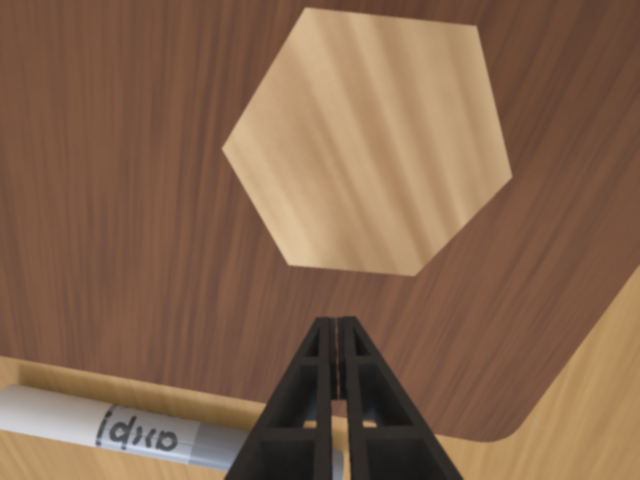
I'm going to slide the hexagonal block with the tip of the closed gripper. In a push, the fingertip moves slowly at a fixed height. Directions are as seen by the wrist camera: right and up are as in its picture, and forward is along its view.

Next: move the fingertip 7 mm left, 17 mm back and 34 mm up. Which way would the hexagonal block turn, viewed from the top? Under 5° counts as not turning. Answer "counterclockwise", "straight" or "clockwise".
clockwise

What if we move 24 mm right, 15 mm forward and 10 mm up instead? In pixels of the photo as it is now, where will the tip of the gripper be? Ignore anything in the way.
[407, 291]

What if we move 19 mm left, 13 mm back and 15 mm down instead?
[262, 408]

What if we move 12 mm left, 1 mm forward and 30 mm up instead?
[294, 228]
